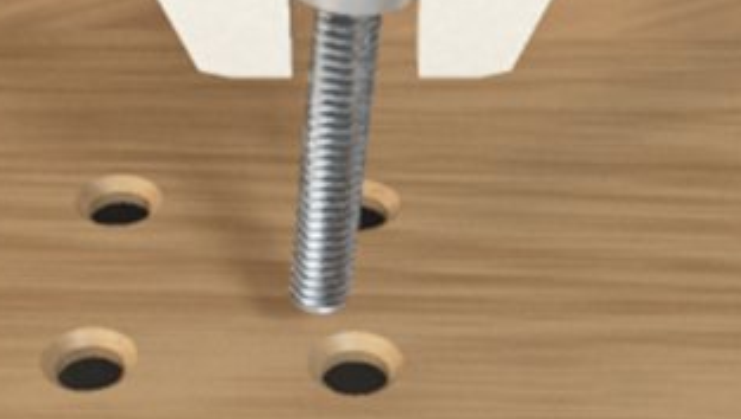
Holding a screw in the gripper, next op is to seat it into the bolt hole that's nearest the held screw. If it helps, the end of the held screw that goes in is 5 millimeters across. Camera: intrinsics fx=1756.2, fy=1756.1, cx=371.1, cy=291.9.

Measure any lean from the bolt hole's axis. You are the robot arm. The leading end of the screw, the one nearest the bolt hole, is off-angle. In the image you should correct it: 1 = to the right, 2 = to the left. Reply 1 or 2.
1
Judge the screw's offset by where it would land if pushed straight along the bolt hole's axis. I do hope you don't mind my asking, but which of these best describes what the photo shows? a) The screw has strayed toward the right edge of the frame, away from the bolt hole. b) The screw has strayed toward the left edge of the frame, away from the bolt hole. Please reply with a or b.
b
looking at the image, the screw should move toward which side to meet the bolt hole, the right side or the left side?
the right side
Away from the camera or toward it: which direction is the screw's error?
Away from the camera.
